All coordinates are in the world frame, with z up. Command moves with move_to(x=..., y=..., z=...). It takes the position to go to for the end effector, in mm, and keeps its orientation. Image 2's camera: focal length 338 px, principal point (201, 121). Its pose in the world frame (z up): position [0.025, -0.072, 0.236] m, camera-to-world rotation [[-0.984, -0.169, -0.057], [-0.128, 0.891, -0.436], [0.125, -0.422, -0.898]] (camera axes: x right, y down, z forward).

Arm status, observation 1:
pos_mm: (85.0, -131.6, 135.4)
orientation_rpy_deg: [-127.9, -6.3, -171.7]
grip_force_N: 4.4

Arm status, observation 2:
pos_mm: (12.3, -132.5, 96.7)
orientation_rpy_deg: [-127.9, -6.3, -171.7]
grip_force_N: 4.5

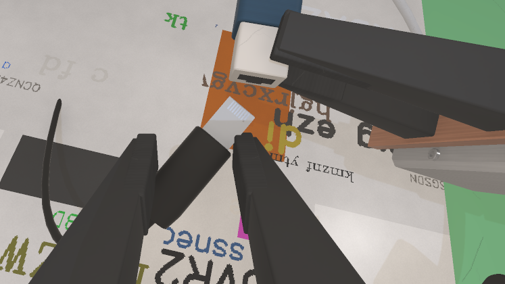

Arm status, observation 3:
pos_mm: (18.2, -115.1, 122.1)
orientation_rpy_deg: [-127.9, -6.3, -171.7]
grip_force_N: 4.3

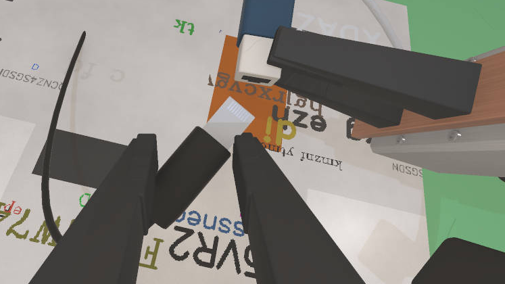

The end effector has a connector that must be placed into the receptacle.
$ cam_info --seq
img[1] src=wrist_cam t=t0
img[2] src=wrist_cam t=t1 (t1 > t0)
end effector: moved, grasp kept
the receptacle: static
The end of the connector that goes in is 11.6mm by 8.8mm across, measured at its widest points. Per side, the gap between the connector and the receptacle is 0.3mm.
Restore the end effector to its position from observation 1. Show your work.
Now at (18.2, -115.1, 122.1)
Move by (66.8, -16.5, 13.3)
x: 18.2 + 66.8 = 85.0
y: -115.1 - 16.5 = -131.6
z: 122.1 + 13.3 = 135.4
So: move_to(x=85.0, y=-131.6, z=135.4)
